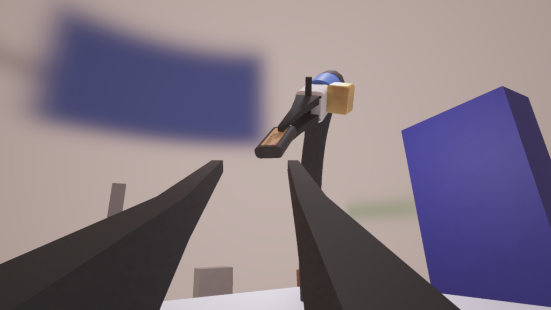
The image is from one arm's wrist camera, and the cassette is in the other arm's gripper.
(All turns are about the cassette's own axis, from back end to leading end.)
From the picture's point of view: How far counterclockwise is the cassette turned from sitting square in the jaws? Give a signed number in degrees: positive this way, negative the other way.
9
